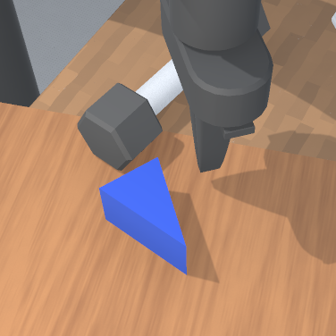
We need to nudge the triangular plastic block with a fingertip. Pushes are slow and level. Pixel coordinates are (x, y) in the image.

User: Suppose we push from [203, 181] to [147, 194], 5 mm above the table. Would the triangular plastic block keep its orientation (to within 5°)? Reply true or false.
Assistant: false
